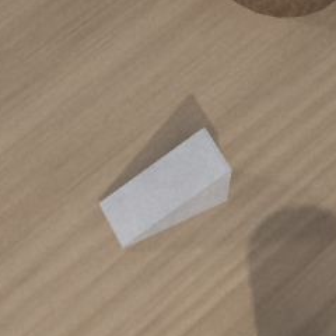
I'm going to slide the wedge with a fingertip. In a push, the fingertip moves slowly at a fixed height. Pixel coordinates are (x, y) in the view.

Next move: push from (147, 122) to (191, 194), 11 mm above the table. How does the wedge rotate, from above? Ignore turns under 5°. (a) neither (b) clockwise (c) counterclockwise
b
